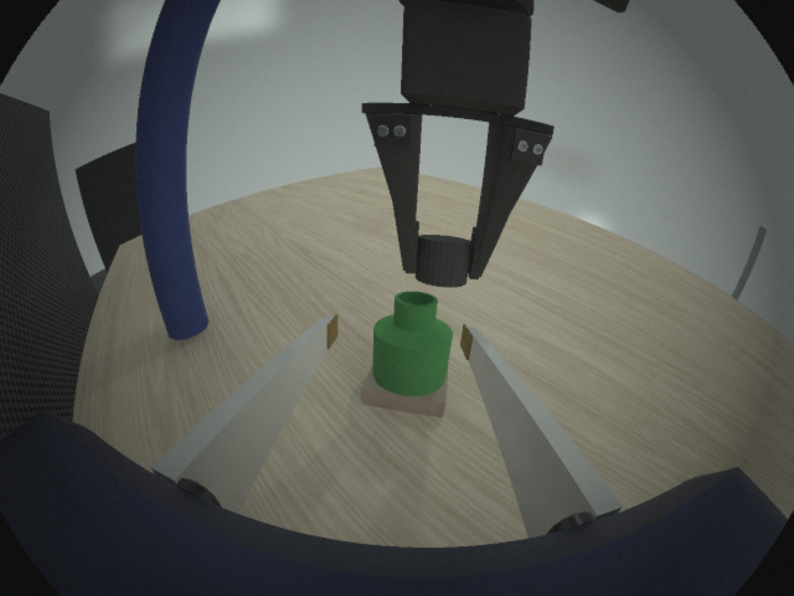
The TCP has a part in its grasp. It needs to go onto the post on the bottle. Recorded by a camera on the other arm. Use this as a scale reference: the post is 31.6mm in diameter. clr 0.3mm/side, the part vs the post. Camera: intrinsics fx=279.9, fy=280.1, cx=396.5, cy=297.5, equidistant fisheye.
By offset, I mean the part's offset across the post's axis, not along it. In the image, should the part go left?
Yes
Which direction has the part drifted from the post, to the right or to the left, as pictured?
It has drifted to the right.
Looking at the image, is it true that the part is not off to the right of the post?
No
